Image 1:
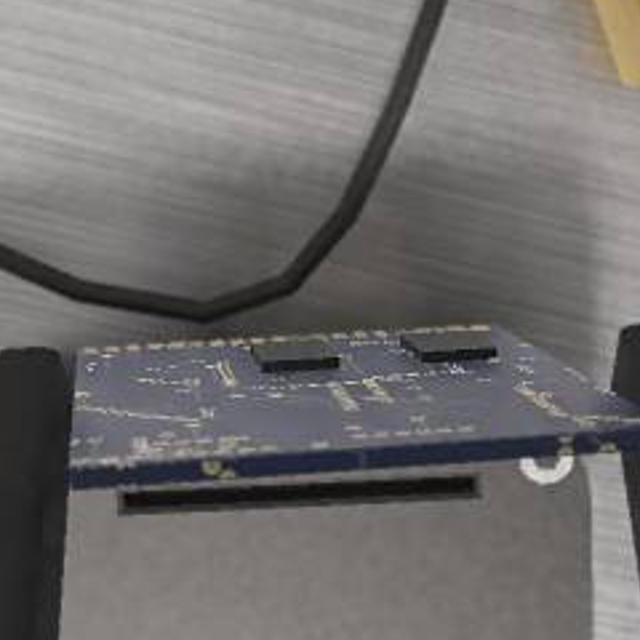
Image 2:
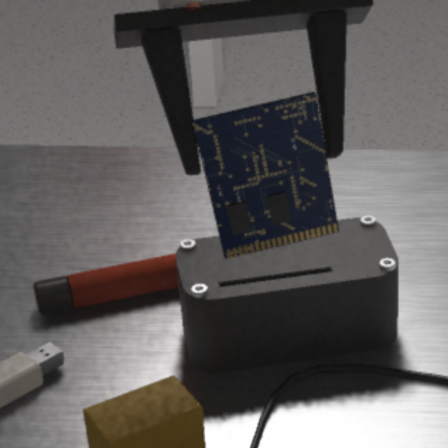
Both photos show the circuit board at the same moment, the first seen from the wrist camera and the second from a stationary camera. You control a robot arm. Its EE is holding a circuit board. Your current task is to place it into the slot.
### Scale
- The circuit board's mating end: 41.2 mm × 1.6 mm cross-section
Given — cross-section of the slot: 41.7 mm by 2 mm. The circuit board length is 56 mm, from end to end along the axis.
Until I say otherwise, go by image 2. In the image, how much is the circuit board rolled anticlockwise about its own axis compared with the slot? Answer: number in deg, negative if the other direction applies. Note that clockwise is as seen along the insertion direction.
0
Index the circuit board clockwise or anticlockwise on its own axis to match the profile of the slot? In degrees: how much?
0 degrees
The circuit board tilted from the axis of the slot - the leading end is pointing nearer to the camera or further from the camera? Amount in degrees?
Further, 2 degrees
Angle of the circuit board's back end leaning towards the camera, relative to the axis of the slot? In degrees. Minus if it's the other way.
2
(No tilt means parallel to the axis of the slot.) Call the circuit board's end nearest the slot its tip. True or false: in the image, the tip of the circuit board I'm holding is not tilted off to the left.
True
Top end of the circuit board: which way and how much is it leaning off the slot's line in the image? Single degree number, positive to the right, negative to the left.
-7°
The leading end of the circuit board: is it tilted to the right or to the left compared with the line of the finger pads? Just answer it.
Right
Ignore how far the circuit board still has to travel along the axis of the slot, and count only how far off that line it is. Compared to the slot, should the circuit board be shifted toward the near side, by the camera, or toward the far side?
Toward the far side, 22.1 mm.
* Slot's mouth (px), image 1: (299, 493)
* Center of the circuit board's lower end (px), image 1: (290, 344)
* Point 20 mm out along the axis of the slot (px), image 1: (296, 538)
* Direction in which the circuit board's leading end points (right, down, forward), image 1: [-0.17, -0.23, 0.96]
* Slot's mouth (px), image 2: (275, 276)
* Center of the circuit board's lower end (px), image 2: (282, 244)
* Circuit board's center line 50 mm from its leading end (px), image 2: (257, 121)
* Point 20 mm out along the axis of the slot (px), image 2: (273, 231)
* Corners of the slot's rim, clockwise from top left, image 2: (220, 283), (329, 267), (330, 270), (220, 286)
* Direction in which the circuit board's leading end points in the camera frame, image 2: [0.13, 0.77, 0.63]
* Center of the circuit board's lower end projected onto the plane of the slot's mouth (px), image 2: (285, 311)
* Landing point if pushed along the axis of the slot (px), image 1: (296, 304)
